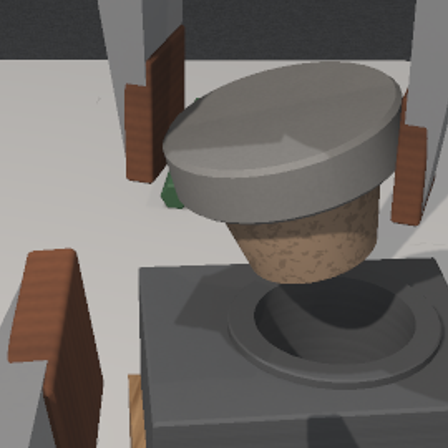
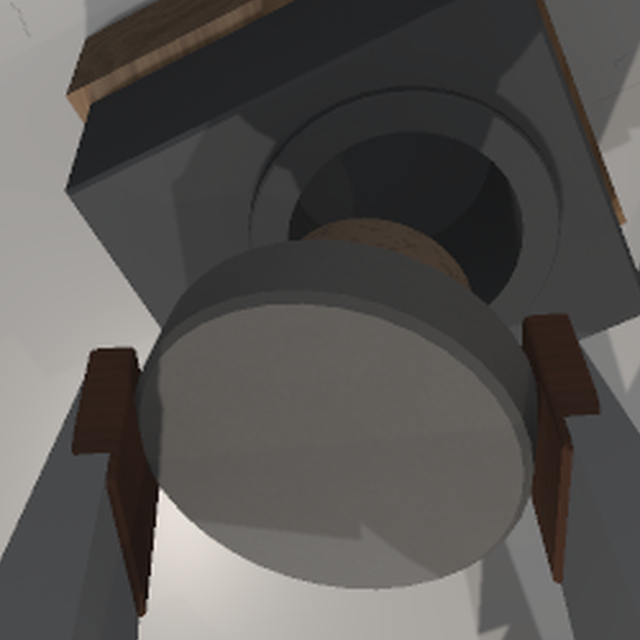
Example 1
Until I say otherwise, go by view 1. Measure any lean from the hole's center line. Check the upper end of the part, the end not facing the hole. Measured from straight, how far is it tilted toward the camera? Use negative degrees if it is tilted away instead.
2°
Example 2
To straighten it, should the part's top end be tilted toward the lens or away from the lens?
Away from the lens, 2 degrees.
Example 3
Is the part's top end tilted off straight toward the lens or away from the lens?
Toward the lens, 2 degrees.
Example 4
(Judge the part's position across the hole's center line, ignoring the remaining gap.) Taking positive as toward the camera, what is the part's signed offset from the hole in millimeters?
-1 mm
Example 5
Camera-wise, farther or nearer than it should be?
Farther
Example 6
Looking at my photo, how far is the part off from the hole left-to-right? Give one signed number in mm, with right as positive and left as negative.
-5 mm
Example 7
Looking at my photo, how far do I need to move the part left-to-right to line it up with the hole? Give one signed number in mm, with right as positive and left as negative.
+5 mm
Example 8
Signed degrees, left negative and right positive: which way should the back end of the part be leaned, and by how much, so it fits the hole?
+15°
